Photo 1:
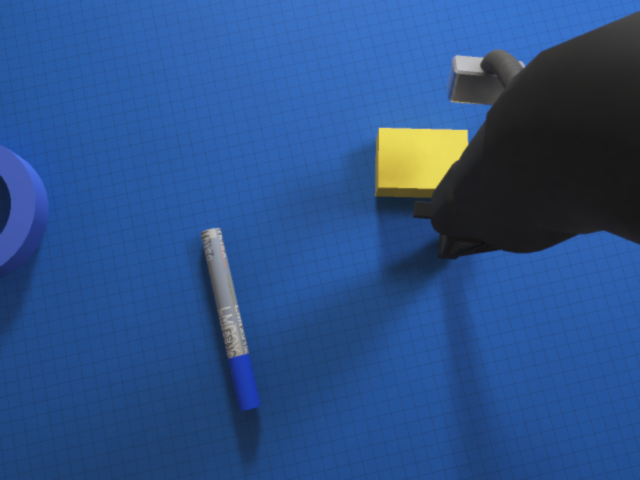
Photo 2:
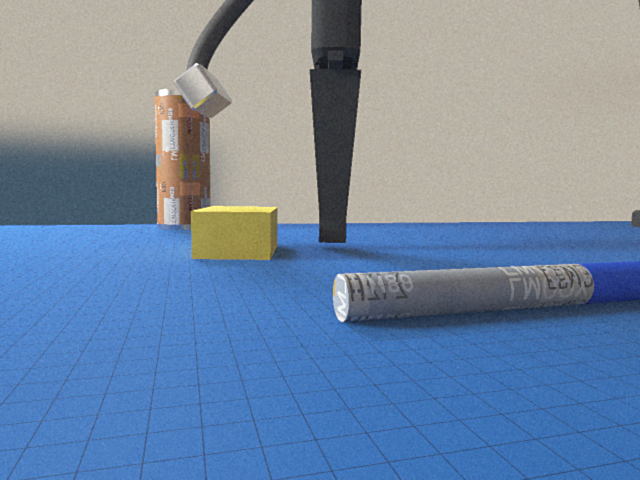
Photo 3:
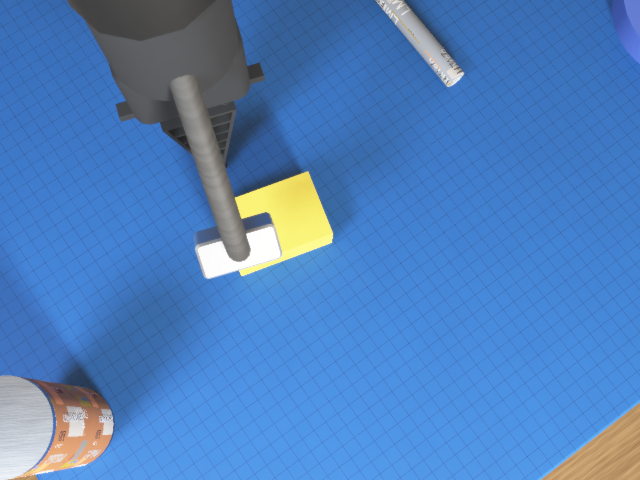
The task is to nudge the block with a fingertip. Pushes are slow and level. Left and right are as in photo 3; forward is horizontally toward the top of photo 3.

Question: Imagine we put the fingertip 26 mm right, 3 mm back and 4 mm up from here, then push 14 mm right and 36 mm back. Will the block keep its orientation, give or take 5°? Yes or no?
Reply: Yes
